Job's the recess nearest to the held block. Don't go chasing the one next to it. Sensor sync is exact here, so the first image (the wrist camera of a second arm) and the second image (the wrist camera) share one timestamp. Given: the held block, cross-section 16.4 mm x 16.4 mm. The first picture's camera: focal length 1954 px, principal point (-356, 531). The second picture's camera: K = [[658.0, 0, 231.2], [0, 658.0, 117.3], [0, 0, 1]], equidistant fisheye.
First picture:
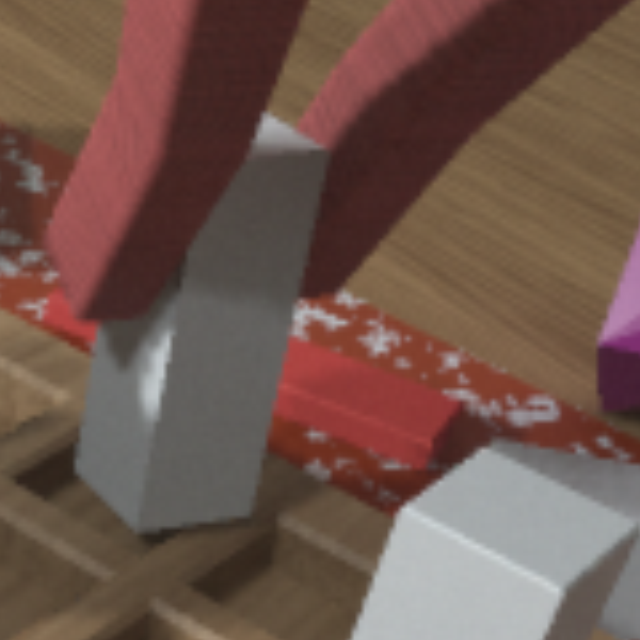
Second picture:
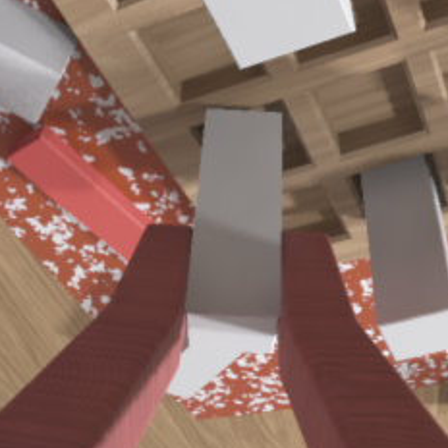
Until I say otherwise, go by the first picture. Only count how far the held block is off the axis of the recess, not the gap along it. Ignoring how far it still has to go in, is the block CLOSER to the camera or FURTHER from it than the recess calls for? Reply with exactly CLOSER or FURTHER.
CLOSER

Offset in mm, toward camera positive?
2 mm

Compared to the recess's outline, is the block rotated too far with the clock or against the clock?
with

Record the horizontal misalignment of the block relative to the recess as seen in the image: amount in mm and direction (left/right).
5 mm right

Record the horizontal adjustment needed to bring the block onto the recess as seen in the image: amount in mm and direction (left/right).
5 mm left

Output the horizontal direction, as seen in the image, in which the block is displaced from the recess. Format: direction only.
right

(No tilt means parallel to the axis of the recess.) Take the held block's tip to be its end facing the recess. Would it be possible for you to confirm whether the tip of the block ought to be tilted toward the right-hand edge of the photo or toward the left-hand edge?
It ought to be tilted toward the left-hand edge.

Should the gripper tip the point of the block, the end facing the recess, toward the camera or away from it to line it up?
Away from it

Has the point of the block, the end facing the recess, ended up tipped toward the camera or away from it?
Toward the camera

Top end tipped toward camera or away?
away
